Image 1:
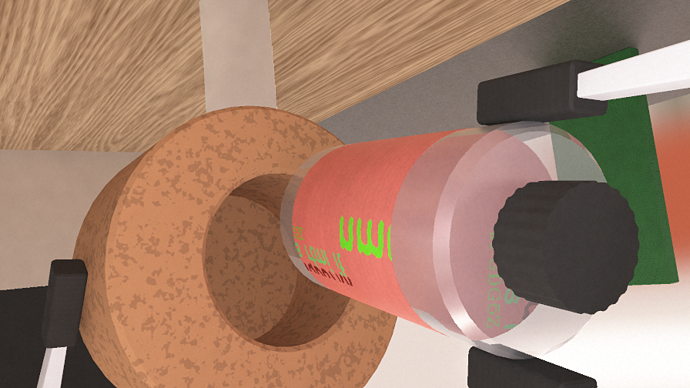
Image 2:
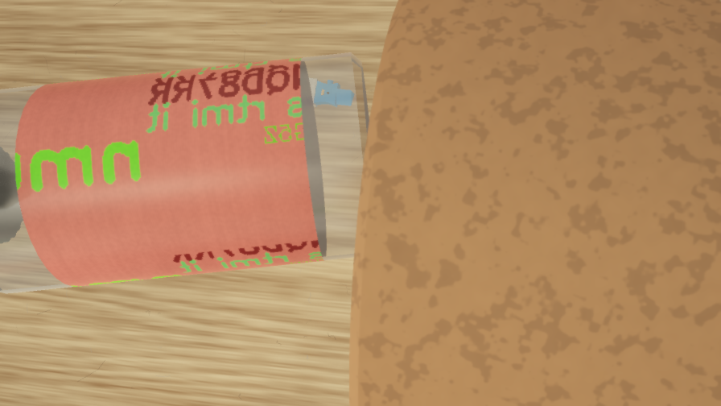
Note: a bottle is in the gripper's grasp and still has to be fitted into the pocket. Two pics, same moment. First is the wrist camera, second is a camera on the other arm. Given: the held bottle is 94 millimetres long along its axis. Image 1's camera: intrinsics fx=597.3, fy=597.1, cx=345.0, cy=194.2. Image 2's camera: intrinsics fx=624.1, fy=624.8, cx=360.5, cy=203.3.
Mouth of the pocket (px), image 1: (289, 257)
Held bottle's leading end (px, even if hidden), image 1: (345, 217)
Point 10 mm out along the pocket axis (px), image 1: (306, 254)
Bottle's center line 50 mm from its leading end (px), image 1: (439, 228)
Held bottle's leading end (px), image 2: (370, 154)
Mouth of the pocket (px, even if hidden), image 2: (410, 223)
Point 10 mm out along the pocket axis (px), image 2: (361, 219)
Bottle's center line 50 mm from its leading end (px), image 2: (143, 178)
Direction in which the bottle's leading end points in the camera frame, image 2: [0.99, -0.10, 0.00]
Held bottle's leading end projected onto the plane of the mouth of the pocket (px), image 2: (421, 157)
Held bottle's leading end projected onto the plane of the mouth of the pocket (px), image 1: (325, 222)

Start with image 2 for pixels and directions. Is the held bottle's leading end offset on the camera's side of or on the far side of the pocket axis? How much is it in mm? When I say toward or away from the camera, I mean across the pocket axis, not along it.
Far side, 11.3 mm

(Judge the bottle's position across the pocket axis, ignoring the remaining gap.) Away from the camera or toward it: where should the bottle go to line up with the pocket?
Toward it

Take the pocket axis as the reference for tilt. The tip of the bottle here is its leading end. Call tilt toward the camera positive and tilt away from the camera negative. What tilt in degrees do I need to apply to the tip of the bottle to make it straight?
+12°

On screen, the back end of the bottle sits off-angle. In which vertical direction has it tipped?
Down

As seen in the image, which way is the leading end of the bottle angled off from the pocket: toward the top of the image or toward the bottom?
top

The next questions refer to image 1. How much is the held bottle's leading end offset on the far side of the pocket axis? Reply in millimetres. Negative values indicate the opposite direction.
15.9

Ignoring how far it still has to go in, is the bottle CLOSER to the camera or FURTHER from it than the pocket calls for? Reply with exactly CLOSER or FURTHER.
FURTHER
